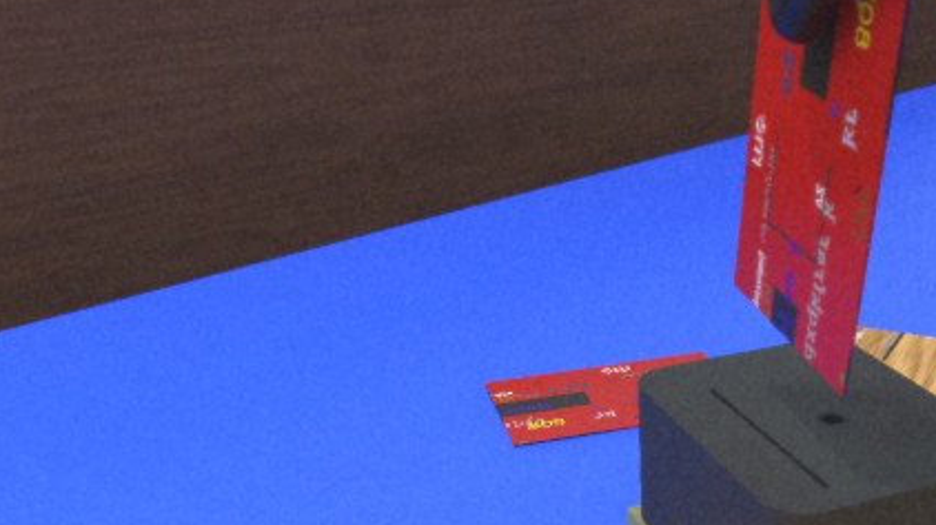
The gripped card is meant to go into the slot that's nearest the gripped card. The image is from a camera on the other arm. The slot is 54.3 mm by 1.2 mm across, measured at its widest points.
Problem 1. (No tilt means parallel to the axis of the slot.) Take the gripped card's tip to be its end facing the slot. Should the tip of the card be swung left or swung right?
It should be swung right.
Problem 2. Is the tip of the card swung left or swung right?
It's swung left.
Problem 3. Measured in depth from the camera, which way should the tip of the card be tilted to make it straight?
Toward the camera
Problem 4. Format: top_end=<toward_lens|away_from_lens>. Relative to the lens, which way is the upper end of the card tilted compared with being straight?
top_end=toward_lens
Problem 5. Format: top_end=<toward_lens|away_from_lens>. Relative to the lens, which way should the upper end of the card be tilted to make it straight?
top_end=away_from_lens
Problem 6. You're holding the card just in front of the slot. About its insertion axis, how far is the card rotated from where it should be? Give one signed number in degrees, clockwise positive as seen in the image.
+3°
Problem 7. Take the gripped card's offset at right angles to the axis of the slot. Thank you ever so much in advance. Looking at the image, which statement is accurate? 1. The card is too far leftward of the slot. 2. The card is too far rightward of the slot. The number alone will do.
2
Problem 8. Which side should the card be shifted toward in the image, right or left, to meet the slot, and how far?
Left, 4.0 mm
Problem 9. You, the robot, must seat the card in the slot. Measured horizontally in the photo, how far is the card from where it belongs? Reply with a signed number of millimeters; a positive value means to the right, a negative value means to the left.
+4.0 mm
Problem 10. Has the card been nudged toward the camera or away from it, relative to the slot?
Away from it
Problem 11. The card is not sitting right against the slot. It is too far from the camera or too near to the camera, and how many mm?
Too far from the camera, by 3.4 mm.
